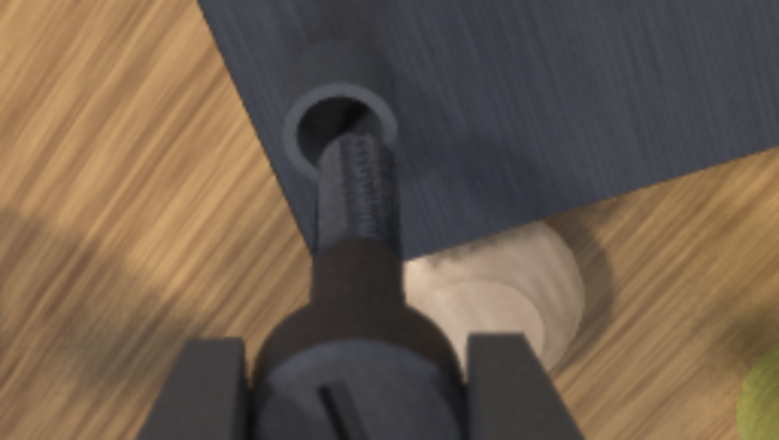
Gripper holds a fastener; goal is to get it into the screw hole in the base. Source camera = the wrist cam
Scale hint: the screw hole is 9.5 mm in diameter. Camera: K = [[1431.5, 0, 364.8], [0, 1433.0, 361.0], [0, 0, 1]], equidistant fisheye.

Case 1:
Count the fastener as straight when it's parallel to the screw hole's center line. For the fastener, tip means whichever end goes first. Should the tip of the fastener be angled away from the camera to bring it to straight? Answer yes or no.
no

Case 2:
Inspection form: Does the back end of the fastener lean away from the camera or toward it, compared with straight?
The back end leans 7° toward the camera.

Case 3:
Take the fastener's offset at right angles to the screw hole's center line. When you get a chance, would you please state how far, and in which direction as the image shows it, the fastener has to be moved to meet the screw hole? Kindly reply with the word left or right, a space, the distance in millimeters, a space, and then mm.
left 1.8 mm

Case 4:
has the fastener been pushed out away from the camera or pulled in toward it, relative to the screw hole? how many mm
pulled in toward the camera, 2.4 mm

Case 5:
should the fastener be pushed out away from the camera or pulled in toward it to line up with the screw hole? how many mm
pushed out away from the camera, 2.4 mm
